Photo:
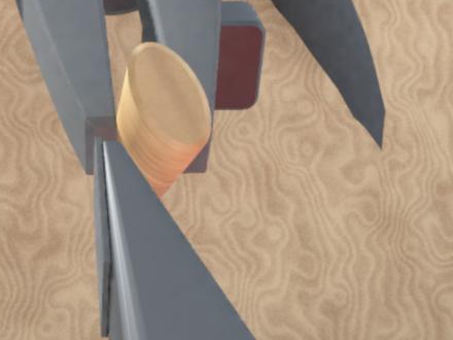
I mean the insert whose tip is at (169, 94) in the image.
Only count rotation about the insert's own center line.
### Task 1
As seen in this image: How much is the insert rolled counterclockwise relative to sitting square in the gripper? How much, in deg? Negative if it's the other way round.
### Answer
25
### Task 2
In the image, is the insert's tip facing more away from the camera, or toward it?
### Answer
toward
